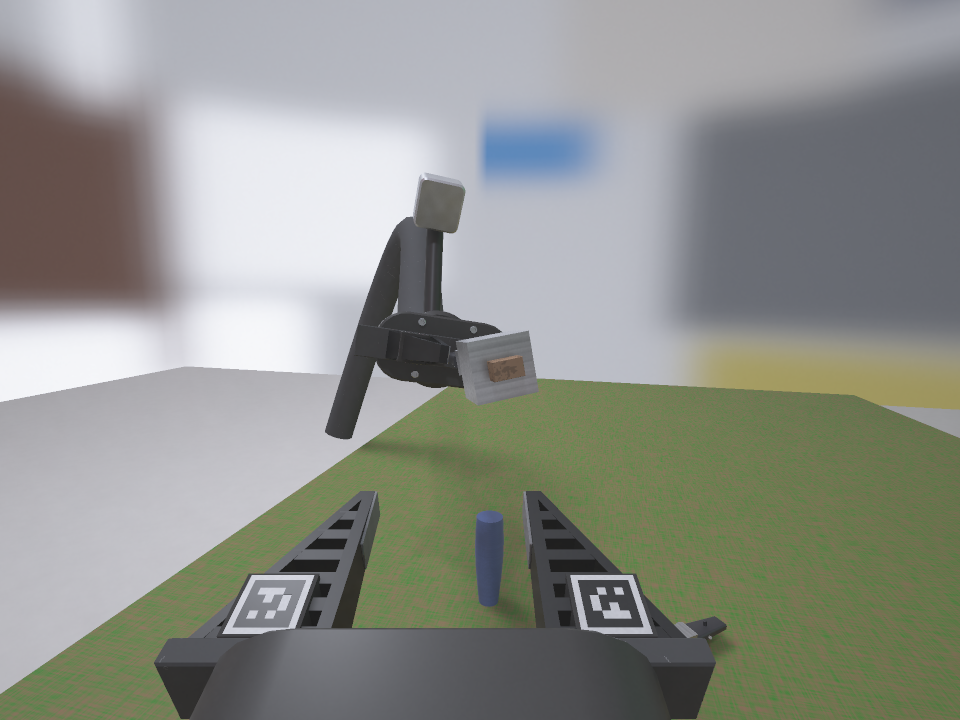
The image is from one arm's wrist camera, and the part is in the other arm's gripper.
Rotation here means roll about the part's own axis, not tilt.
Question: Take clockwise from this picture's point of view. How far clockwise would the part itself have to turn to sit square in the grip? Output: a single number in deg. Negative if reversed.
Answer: 19

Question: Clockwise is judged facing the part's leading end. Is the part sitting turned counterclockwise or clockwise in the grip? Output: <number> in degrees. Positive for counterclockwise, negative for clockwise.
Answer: 19

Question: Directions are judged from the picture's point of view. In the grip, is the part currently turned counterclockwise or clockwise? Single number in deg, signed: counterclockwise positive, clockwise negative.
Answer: 19

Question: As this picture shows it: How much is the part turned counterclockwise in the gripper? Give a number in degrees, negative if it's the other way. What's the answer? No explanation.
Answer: 19
